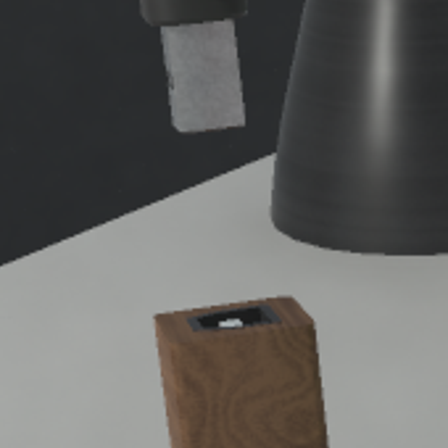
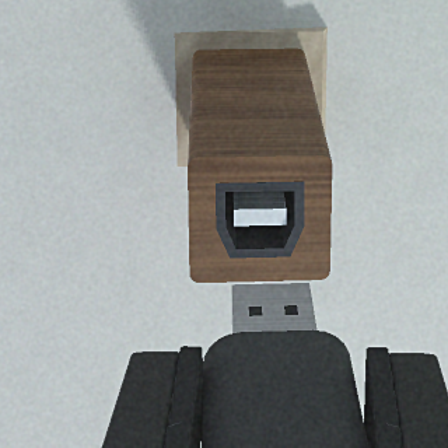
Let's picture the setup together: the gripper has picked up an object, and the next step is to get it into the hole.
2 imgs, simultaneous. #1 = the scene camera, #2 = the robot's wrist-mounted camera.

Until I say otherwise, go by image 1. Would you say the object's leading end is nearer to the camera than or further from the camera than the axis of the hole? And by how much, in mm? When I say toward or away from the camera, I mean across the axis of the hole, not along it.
Nearer, 0.2 mm
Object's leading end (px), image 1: (208, 126)
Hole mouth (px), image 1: (232, 319)
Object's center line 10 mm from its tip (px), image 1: (197, 36)
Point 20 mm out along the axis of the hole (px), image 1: (211, 145)
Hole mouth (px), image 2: (260, 220)
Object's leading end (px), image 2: (270, 313)
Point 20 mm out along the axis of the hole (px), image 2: (267, 303)
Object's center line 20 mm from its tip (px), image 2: (281, 431)
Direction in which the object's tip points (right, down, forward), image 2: [-0.07, -0.30, 0.95]
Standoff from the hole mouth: 22.1 mm
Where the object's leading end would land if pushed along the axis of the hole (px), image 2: (261, 220)
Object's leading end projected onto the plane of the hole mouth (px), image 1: (232, 319)
